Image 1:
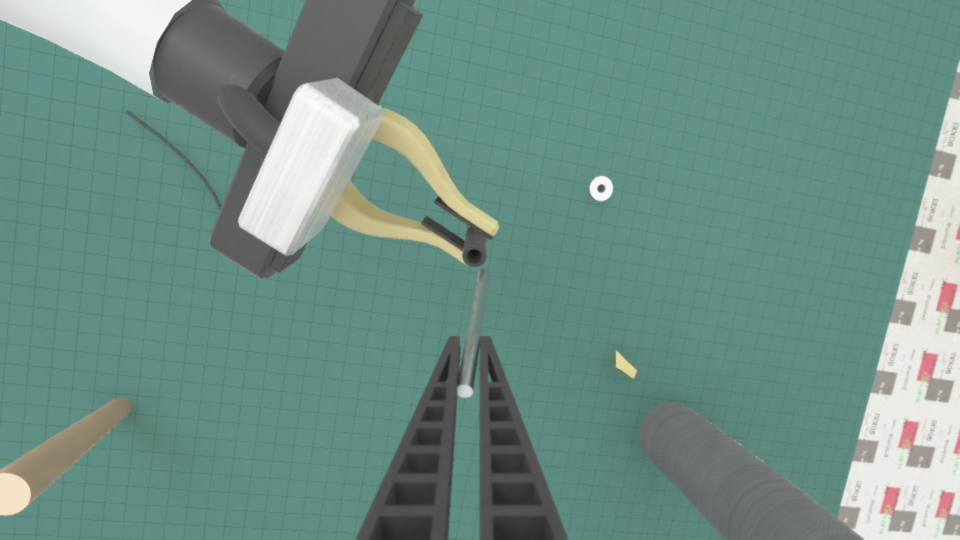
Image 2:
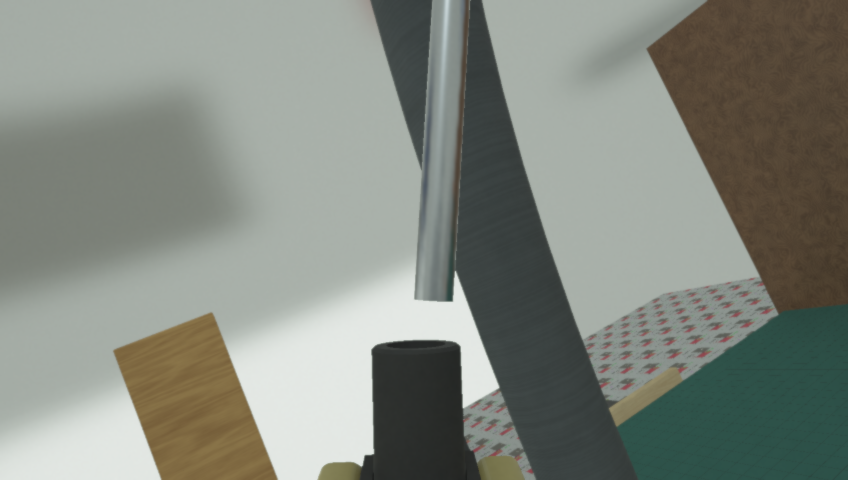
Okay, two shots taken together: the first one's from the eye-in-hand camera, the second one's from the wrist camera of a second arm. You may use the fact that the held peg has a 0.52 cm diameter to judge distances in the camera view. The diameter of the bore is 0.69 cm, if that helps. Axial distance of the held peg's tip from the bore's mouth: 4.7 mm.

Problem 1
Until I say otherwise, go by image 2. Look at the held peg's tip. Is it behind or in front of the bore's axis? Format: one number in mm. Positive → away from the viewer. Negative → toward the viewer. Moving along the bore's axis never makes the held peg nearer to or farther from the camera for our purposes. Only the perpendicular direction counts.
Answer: 7
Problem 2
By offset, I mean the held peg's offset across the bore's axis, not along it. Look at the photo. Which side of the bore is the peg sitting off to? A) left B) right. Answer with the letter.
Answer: B
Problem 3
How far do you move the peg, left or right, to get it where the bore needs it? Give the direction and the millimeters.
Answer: 2 mm left
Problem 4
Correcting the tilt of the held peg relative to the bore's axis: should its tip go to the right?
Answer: Yes
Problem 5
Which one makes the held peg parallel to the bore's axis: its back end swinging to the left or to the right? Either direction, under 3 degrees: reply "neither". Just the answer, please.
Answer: Left
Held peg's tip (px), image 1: [484, 273]
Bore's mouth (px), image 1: [474, 256]
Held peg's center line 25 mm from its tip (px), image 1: [478, 307]
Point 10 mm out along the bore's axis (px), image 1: [472, 266]
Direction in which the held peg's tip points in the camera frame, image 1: [0.10, -0.50, 0.86]
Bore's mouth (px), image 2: [416, 344]
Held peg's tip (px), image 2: [433, 300]
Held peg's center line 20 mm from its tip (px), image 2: [442, 151]
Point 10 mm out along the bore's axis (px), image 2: [413, 258]
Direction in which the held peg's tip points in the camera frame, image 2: [-0.06, 1.00, -0.08]
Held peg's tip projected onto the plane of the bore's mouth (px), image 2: [434, 337]
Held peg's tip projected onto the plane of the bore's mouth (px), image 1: [484, 269]
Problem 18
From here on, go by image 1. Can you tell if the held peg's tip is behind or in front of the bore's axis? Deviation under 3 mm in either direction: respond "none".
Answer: Behind
